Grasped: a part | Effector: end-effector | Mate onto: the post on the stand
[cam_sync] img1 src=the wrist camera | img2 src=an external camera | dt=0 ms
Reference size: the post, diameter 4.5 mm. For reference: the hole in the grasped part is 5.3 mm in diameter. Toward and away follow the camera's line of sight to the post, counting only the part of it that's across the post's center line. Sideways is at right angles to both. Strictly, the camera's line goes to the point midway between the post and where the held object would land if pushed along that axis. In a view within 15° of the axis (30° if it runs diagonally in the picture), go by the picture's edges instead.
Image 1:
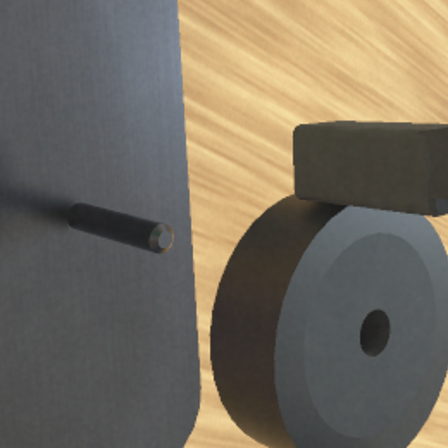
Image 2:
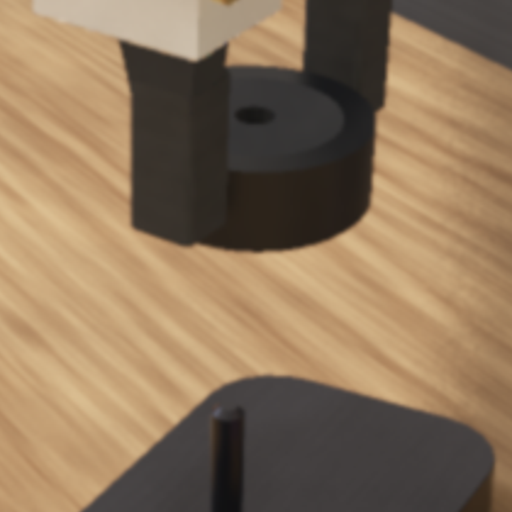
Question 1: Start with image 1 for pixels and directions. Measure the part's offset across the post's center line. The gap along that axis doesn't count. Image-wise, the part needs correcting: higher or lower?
Higher
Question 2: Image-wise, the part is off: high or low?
Low
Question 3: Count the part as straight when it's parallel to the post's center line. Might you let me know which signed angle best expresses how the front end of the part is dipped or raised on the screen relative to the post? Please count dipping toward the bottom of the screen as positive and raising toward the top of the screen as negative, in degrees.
+2°
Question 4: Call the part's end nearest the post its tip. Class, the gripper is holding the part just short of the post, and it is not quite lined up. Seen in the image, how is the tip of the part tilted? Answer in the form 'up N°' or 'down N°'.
down 2°
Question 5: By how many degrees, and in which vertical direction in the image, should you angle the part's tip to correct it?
2° up
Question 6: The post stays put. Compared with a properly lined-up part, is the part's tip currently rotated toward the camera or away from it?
The tip is rotated 4° away from the camera.
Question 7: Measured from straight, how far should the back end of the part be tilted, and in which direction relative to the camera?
4°, away from the camera
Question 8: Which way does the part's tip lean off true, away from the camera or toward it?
Away
